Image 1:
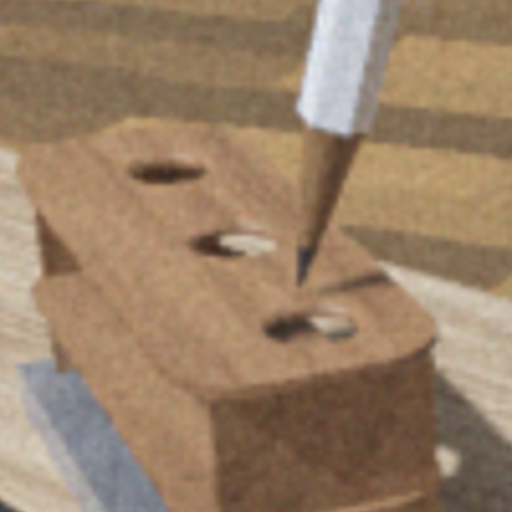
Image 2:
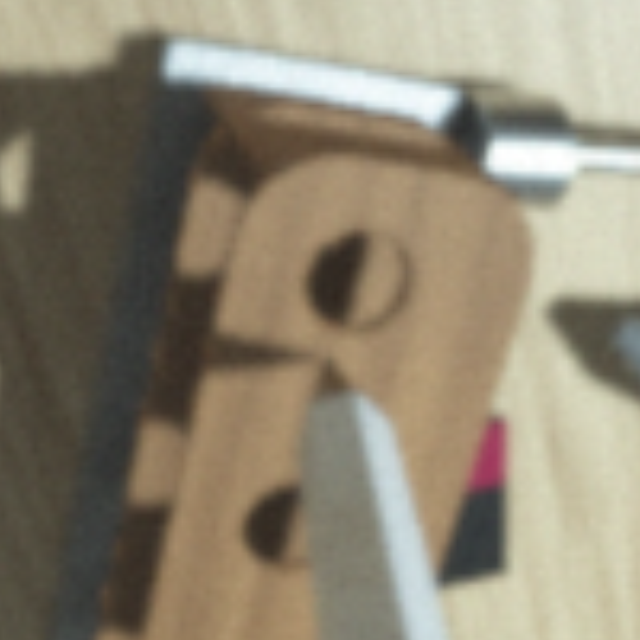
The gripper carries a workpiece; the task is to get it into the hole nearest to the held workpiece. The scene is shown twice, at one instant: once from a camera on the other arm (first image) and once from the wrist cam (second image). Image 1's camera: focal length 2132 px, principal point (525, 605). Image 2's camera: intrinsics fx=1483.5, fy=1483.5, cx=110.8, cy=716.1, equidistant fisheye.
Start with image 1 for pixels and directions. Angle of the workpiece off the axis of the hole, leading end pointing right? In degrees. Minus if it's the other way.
-15
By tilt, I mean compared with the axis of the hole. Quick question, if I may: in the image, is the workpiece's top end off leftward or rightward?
It is off 15° rightward.
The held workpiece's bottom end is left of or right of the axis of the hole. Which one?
left
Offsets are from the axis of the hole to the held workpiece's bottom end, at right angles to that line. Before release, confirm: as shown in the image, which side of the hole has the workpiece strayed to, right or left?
Left
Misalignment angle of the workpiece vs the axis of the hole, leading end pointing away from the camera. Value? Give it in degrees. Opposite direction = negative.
0
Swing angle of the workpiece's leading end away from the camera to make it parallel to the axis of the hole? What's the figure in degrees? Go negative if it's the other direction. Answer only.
0
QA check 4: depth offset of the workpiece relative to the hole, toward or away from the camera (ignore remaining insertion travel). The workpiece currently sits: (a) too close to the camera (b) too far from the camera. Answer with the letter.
b
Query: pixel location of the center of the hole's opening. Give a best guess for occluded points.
(312, 324)
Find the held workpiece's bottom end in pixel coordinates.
(299, 284)
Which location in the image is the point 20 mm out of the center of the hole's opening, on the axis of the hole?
(303, 180)
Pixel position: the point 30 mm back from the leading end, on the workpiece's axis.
(345, 74)
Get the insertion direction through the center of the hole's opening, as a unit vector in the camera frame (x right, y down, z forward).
[0.01, 0.86, 0.52]
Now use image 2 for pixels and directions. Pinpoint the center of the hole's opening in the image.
(357, 283)
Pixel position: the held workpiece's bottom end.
(328, 362)
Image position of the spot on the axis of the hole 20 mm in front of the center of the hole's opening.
(414, 355)
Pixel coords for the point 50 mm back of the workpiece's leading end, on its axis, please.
(363, 544)
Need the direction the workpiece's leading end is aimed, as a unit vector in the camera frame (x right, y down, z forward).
[0.07, -0.53, 0.84]
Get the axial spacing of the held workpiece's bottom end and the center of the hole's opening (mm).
2 mm
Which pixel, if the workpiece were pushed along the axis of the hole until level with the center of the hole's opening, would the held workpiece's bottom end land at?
(324, 356)
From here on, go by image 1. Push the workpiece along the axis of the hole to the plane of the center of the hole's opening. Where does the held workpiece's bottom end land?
(300, 296)
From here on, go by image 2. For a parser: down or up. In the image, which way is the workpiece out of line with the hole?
down
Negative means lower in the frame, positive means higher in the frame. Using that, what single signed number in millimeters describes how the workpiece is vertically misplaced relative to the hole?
-9 mm
